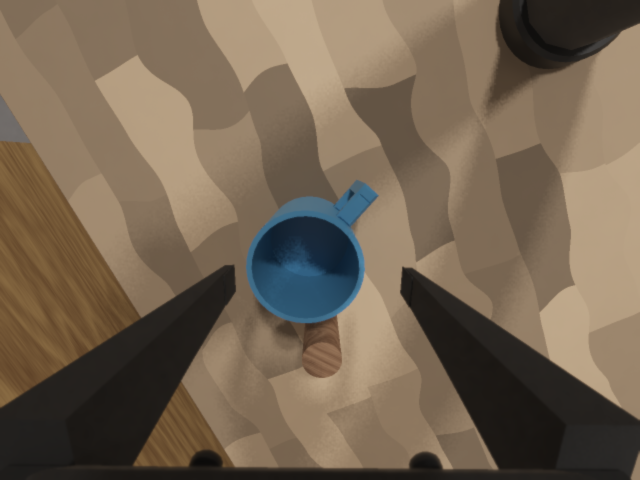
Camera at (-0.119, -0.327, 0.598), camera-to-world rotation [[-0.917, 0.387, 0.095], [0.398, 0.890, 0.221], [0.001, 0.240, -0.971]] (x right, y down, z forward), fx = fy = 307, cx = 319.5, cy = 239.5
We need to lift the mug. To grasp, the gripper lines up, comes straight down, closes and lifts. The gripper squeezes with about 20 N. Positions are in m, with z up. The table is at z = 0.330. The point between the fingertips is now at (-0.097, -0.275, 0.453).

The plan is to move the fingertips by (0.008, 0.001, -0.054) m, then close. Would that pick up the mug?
Yes.
